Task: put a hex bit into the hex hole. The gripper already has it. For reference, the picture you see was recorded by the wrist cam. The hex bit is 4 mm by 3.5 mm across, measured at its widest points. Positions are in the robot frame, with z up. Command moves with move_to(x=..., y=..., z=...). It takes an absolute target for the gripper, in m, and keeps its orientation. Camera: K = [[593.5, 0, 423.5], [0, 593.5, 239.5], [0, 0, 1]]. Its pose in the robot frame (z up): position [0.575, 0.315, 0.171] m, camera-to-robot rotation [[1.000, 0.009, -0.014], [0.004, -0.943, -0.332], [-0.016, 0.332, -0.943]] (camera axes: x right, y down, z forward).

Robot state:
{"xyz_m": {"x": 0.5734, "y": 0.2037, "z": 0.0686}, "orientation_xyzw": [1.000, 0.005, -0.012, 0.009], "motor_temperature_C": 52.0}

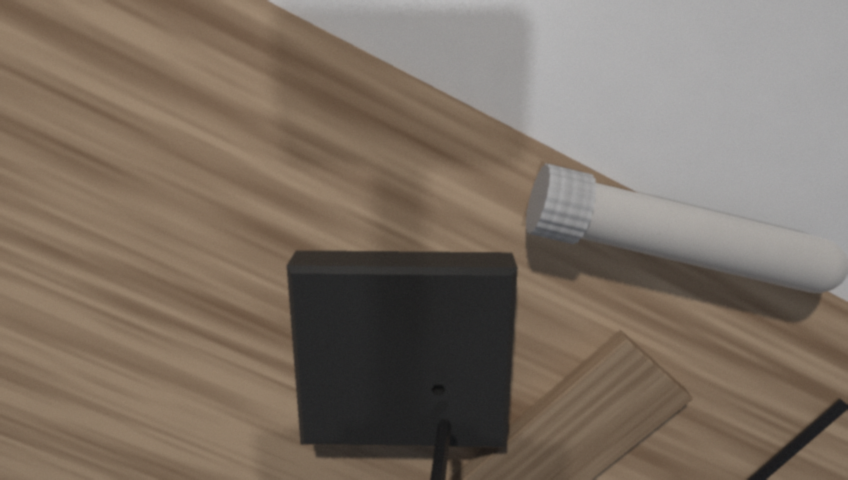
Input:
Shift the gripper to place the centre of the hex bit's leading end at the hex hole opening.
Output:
move_to(x=0.5716, y=0.2071, z=0.0566)
